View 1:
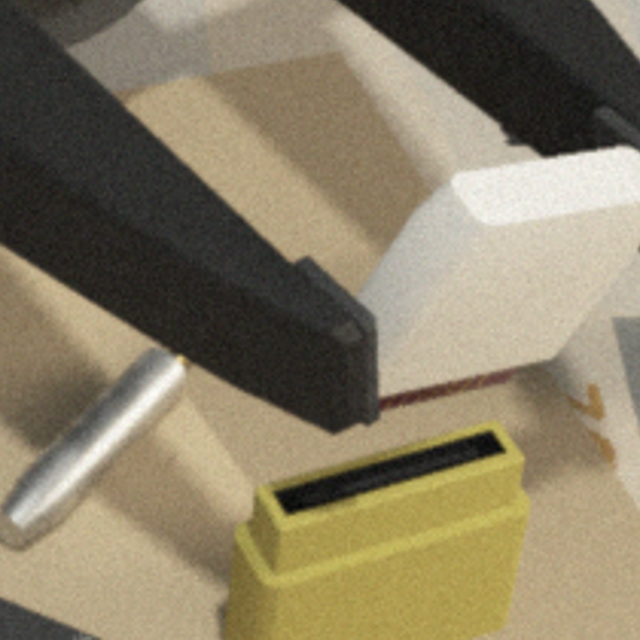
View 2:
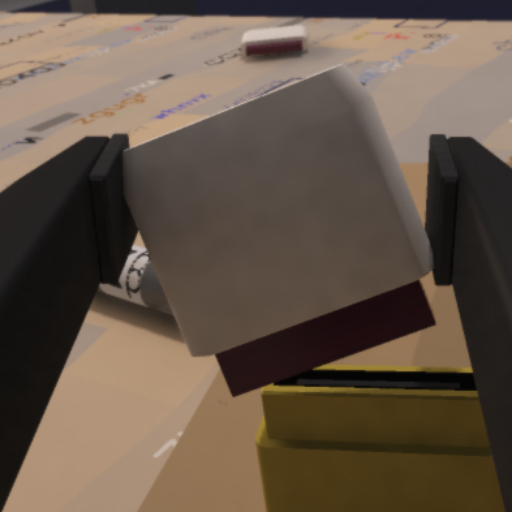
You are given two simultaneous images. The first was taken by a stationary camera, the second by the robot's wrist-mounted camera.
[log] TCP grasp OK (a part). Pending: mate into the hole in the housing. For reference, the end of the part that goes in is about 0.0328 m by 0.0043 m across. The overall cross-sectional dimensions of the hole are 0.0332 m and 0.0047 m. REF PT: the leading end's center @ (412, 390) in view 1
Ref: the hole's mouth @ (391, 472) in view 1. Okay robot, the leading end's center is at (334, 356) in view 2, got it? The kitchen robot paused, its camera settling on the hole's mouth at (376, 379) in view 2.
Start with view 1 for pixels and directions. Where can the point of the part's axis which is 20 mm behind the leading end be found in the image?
(483, 293)
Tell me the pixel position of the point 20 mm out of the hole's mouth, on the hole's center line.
(407, 364)
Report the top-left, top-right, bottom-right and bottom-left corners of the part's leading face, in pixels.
(313, 398), (489, 359), (506, 383), (330, 424)
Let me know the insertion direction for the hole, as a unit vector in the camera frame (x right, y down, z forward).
[-0.05, 0.79, 0.61]
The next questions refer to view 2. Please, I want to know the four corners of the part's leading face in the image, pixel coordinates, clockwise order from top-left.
(237, 386), (434, 315), (436, 325), (232, 398)
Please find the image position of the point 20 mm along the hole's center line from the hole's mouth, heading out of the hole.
(365, 268)
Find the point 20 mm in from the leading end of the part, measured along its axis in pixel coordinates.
(285, 236)
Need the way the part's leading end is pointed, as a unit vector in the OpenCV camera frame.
[0.37, 0.93, 0.07]
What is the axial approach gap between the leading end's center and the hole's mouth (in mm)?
8
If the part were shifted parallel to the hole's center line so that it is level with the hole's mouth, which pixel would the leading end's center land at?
(339, 401)
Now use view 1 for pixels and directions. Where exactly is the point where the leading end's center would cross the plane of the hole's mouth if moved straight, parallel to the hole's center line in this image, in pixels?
(405, 432)
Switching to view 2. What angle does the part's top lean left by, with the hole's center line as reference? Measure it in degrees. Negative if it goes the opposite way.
+16
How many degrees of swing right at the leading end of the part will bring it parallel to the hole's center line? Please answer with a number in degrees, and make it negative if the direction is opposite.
-16
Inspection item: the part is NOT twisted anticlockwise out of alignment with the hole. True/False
False
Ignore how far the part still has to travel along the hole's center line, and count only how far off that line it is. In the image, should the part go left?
No
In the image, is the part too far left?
Yes
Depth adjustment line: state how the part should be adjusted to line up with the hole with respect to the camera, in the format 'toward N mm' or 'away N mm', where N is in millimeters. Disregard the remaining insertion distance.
away 5 mm
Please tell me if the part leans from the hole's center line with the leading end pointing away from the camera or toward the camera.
toward
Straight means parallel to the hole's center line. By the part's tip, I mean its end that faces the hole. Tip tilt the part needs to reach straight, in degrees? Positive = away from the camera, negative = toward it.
+14°
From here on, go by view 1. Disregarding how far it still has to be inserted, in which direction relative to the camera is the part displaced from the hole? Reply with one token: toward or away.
away
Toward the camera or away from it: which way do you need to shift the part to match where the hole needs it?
Toward
